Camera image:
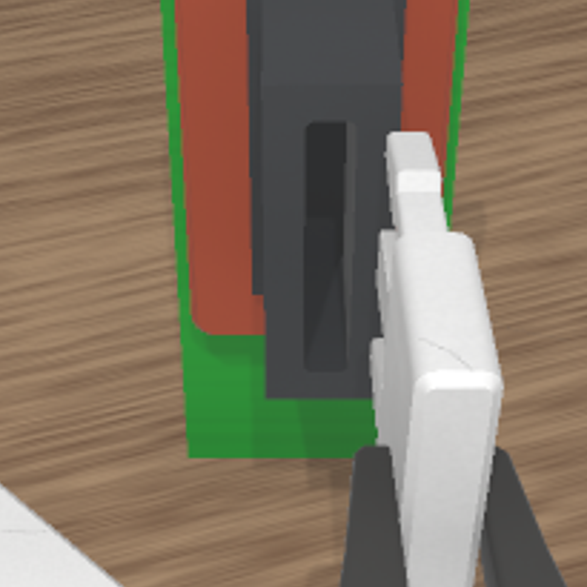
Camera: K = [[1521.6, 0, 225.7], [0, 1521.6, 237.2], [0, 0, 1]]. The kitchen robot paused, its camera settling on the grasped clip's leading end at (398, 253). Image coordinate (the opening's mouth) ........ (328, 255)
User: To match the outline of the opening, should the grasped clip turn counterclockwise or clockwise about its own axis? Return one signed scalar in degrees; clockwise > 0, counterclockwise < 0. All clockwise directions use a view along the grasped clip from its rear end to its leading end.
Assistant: -1
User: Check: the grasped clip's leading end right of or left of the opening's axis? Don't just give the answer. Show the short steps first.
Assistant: Leading end at (398, 253), opening at (328, 255)
Gap along the axis ≈ 3.8 mm
Pushed straight in, it lands at (396, 232)
Its miss has a component of 69.2 px right
Scale that way ≈ 8.54 px/mm
Offset = 69.2 / 8.54 = 8.1 mm
Answer: right
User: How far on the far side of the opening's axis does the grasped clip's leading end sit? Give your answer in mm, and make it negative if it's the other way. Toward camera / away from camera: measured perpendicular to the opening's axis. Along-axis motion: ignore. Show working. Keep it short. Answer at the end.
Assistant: Leading end at (398, 253), opening at (328, 255)
Gap along the axis ≈ 3.8 mm
Pushed straight in, it lands at (396, 232)
Its miss has a component of 17.7 px towards the camera
Scale that way ≈ 6.6 px/mm
Offset = 17.7 / 6.6 = 2.7 mm
Answer: -2.7
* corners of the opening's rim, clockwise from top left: (305, 121), (357, 121), (348, 371), (303, 372)
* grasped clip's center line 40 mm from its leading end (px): (437, 517)
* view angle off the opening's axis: 39°
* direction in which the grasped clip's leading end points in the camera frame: [0.00, -0.61, 0.79]
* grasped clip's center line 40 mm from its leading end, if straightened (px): (424, 522)
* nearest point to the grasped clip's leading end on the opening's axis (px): (329, 275)
